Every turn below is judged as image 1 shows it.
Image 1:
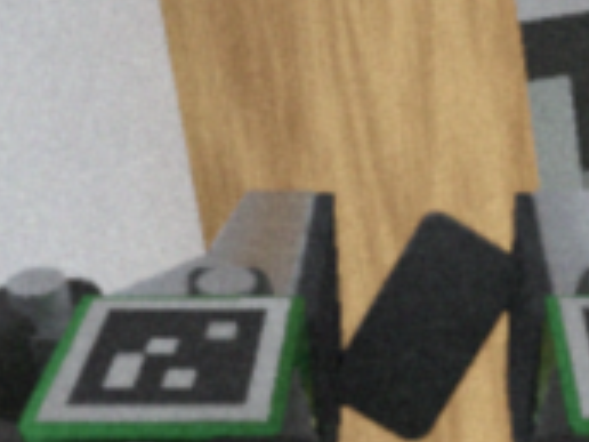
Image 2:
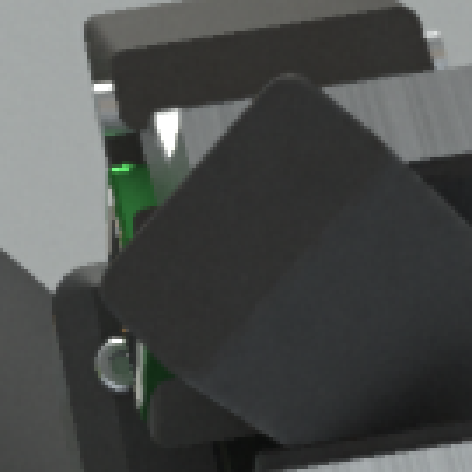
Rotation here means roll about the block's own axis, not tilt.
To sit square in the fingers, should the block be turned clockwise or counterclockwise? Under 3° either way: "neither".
counterclockwise
